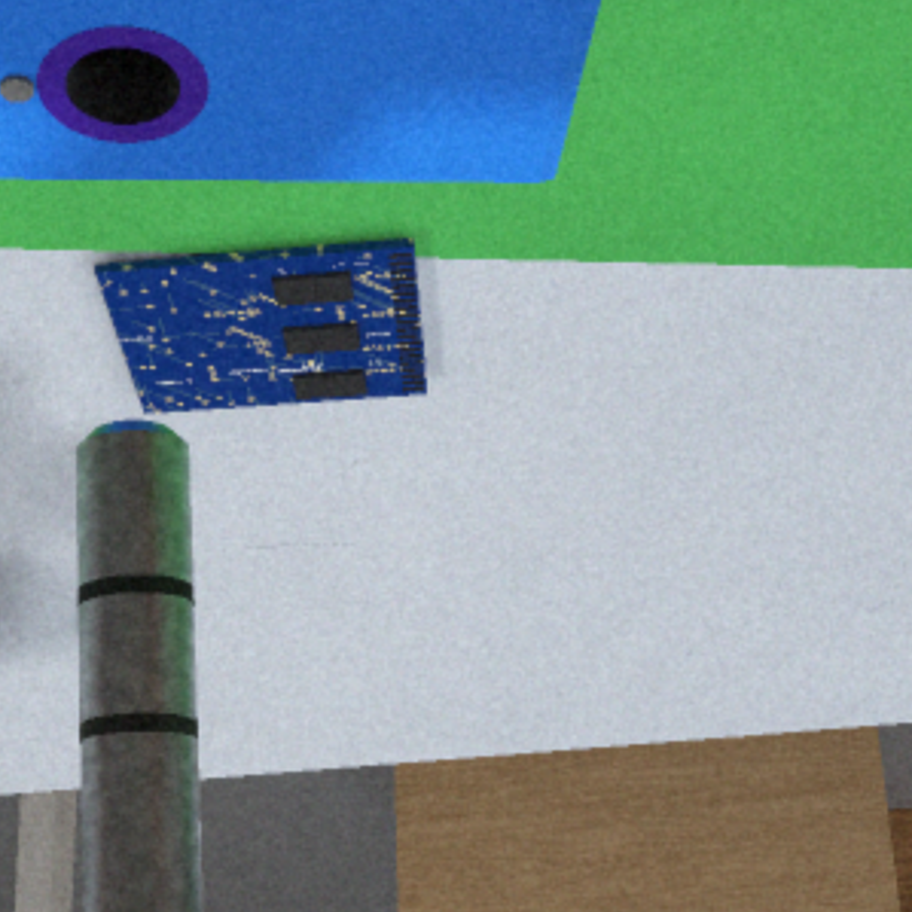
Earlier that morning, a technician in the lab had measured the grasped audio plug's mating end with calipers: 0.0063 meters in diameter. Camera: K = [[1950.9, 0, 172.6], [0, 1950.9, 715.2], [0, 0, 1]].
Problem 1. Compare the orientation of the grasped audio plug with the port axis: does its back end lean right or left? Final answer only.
right
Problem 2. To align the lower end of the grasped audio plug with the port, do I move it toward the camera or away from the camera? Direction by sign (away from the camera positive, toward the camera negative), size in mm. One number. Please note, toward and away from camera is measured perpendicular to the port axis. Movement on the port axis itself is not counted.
-3.0
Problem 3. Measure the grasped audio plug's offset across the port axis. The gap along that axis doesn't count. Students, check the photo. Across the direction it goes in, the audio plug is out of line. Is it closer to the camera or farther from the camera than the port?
Farther
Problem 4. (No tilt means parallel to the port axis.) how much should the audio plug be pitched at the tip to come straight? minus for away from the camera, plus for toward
-11°
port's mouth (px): (122, 86)
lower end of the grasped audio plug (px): (132, 433)
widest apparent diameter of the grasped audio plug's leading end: 79 px
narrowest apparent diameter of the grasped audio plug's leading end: 27 px
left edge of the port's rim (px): (64, 83)
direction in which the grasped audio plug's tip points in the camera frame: [-0.03, -0.98, 0.20]
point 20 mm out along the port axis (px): (111, 382)
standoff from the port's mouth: 21.4 mm
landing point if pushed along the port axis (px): (142, 121)
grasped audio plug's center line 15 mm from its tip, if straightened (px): (124, 681)
